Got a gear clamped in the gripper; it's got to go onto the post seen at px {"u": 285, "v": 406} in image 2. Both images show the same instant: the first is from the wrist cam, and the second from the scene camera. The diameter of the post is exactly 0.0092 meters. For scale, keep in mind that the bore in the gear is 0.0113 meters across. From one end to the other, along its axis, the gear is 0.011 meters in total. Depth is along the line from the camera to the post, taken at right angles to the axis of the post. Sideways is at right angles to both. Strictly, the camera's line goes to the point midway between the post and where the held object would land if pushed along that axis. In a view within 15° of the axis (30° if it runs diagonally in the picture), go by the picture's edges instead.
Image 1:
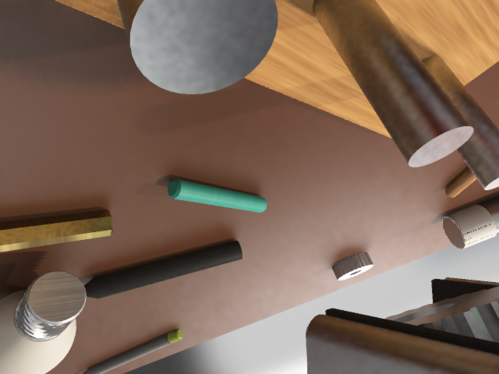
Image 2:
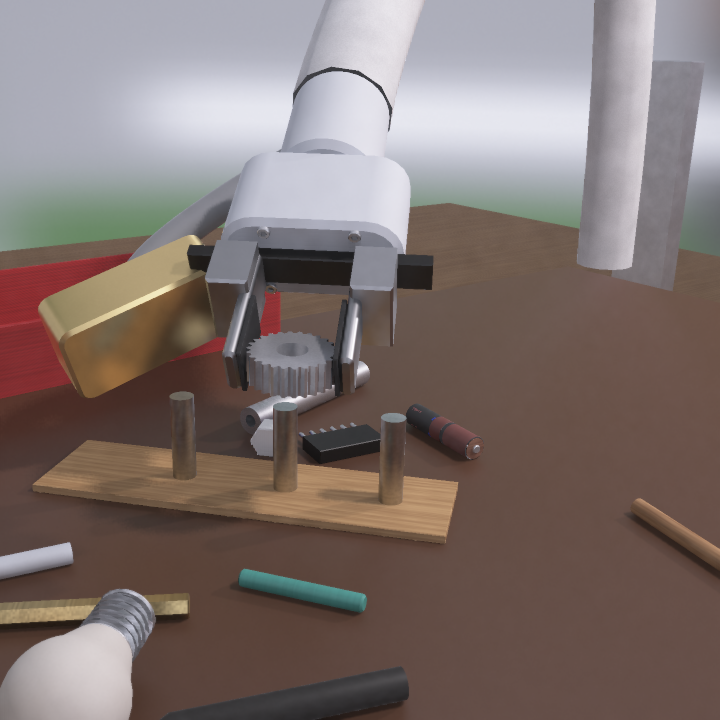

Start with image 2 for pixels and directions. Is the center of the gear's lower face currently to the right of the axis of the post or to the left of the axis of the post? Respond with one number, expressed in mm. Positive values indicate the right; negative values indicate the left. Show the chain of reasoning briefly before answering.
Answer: Leading end at (291, 377), post at (285, 406)
Gap along the axis ≈ 18.4 mm
Pushed straight on, it lands at (291, 426)
Its miss has a component of 6.5 px to the right
Scale that way ≈ 2.76 px/mm
Offset = 6.5 / 2.76 = 2.4 mm
Answer: 2.4
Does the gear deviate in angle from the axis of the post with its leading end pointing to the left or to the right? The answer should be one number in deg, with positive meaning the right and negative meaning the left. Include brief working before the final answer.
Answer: Leading end at (291, 377)
10 mm back along its center line: (292, 351)
If it were straight, that would be at (291, 350)
The difference has a component of 0.4 px to the right
At about 2.93 px/mm, that's 0.4 / 2.93 = 0.1 mm
Its rear end leans asin(0.1 / 10) = 1° that way, so its leading end points to the left
Answer: -1
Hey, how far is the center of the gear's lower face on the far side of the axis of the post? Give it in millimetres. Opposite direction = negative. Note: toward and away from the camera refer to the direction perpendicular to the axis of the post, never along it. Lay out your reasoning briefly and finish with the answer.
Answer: Image 2: leading end at (291, 377), post at (285, 406)
Image 1: leading end at (418, 314), post at (440, 147)
Let g be the gap along the axis, d the offset away from image 2's camera, and s the offset to the right in image 2
s ≈ 2.3 mm
In image 2 it looks 10.0 mm out along the axis: 0.93 g + 0.37 d = 10.0
In image 1 it looks -16.2 mm across the axis (right is positive): 0.9 d + 0.44 s = -16.2
Solving: g = 18.4 mm, d = -19.1 mm
Answer: -19.1
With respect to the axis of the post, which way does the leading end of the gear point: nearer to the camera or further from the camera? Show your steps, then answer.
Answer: Leading end at (291, 377)
10 mm back along its center line: (292, 351)
If it were straight, that would be at (291, 350)
The difference has a component of 1.0 px nearer to the camera
At about 0.92 px/mm, that's 1.0 / 0.92 = 1.1 mm
Its rear end leans asin(1.1 / 10) = 6° that way, so its leading end points further from the camera
Answer: Further
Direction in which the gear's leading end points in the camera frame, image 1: [-0.29, -0.89, 0.35]
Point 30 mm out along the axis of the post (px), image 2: (285, 329)
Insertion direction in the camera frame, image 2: [-0.03, 0.95, 0.32]
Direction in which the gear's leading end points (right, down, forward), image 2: [-0.05, 0.91, 0.42]
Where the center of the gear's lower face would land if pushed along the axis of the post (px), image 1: (364, 213)
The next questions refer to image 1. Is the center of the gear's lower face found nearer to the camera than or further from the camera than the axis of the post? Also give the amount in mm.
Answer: 12.6 mm further
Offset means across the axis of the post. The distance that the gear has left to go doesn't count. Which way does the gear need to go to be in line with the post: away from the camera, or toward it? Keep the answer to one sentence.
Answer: It needs to go toward the camera.
